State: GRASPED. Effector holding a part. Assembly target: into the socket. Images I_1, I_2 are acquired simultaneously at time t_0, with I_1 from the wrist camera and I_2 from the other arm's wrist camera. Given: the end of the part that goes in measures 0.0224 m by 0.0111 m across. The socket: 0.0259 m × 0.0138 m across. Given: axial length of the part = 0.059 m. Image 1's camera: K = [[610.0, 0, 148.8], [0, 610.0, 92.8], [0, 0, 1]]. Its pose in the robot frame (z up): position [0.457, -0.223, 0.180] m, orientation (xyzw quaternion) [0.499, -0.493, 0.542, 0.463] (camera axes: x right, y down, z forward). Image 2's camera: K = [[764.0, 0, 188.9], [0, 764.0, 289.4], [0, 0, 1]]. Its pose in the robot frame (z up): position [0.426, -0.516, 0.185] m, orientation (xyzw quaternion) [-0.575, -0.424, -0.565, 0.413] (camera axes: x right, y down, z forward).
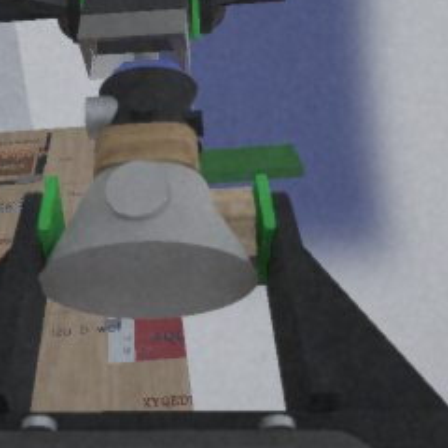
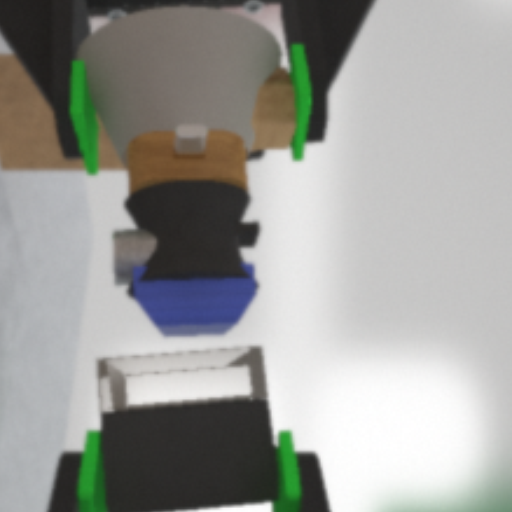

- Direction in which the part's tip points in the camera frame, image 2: [0.06, 0.94, -0.33]
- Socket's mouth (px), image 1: [135, 57]
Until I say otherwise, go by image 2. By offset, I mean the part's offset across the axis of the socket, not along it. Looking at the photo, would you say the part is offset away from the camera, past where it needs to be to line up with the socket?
Yes
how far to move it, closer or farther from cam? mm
closer, 1.8 mm
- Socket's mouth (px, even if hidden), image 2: [177, 362]
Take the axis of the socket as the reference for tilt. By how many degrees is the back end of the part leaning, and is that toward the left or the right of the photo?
2°, toward the right.
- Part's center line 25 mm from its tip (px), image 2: [188, 209]
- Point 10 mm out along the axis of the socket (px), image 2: [172, 310]
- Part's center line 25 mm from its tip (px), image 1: [148, 147]
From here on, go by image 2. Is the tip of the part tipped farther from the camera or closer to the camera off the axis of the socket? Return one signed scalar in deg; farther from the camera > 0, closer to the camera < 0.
-2
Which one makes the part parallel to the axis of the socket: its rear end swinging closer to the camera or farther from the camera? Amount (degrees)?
2° closer
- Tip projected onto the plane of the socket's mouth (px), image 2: [198, 362]
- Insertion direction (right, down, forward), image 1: [0.04, -0.77, 0.64]
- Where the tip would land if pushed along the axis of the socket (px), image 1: [149, 53]
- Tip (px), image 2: [195, 330]
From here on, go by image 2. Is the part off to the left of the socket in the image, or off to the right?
It's off to the right.
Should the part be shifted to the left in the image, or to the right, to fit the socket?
It should be shifted to the left.
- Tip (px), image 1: [148, 70]
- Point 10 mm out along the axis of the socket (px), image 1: [132, 85]
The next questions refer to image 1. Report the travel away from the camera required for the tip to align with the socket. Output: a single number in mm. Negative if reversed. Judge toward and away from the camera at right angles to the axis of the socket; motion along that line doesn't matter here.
2.1
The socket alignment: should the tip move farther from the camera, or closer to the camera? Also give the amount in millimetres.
2.1 mm farther
